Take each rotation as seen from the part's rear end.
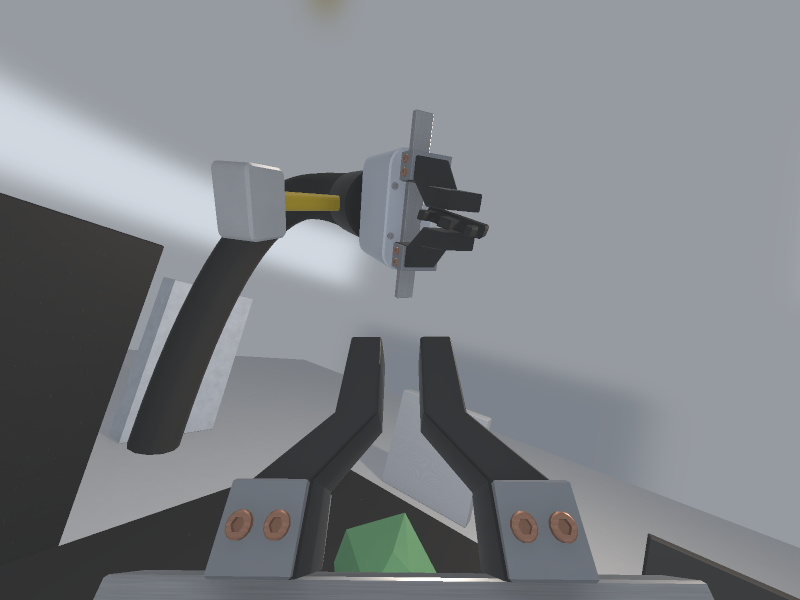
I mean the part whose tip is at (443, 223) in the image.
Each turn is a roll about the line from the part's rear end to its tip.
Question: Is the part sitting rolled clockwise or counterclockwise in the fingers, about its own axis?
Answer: Counterclockwise
